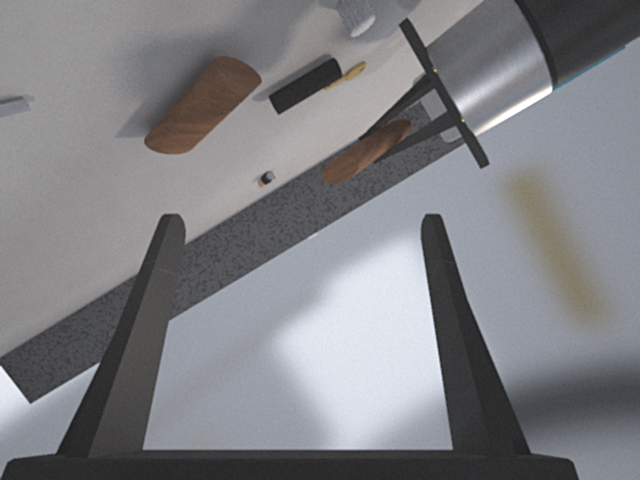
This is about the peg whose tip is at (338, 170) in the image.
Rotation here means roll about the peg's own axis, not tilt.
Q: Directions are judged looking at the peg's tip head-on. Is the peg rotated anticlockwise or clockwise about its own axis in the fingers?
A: clockwise

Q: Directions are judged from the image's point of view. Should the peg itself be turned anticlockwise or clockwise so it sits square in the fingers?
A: anticlockwise
